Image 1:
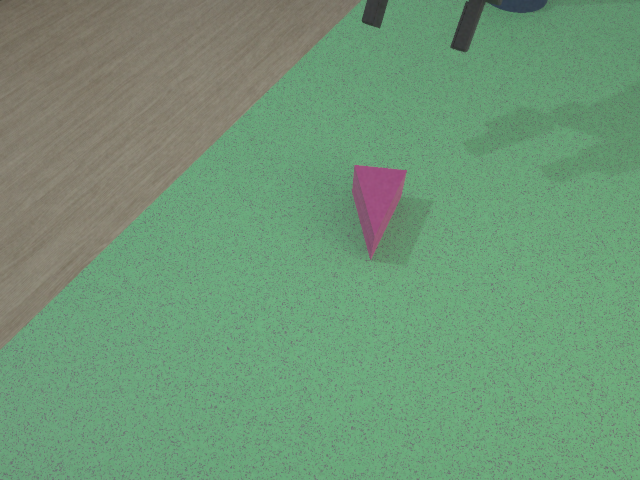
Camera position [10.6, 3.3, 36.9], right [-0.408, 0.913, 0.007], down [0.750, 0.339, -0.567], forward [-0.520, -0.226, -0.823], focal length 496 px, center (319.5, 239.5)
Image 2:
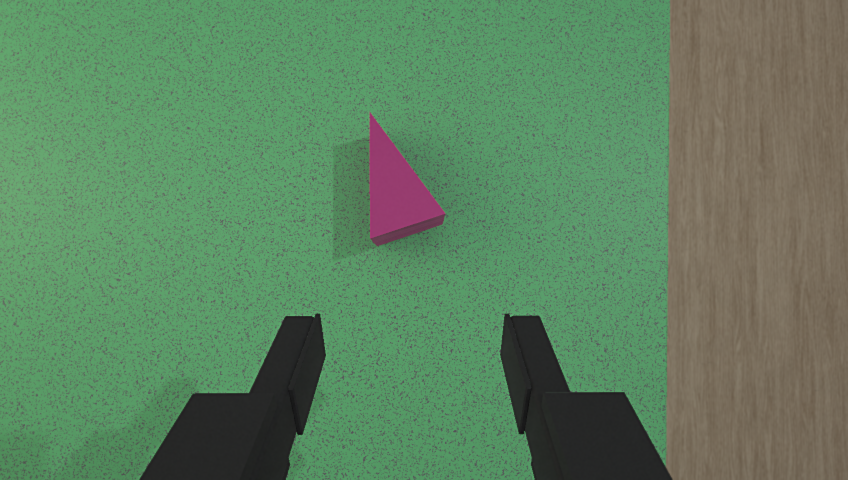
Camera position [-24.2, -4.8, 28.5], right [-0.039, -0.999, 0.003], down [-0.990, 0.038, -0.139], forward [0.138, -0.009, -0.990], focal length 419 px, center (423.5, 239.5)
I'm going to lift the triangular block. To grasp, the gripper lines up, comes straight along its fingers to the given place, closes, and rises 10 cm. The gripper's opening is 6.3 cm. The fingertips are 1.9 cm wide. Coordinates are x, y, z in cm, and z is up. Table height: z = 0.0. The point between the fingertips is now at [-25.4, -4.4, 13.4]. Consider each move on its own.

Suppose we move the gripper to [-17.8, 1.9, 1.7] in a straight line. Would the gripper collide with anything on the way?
Yes

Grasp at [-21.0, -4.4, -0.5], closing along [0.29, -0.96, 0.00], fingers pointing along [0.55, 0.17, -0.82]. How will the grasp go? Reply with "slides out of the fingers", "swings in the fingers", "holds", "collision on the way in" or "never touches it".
collision on the way in

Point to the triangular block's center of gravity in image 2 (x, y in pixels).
[396, 194]

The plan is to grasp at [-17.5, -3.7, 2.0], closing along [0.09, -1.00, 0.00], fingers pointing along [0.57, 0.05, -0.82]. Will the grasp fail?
No.

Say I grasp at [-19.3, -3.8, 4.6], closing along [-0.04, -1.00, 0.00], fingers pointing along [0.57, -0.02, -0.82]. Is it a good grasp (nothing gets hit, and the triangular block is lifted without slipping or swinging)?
No

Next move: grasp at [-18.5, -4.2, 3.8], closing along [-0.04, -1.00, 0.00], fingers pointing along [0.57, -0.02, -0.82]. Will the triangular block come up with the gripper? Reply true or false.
true

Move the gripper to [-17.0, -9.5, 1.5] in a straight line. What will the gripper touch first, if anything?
The triangular block

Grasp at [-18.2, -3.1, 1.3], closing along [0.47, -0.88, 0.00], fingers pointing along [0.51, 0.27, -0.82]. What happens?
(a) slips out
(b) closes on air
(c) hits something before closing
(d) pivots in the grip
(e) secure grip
e

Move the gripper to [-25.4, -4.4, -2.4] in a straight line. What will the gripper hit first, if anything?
The table

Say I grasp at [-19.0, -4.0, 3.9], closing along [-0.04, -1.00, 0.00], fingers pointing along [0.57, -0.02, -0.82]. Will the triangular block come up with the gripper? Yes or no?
No
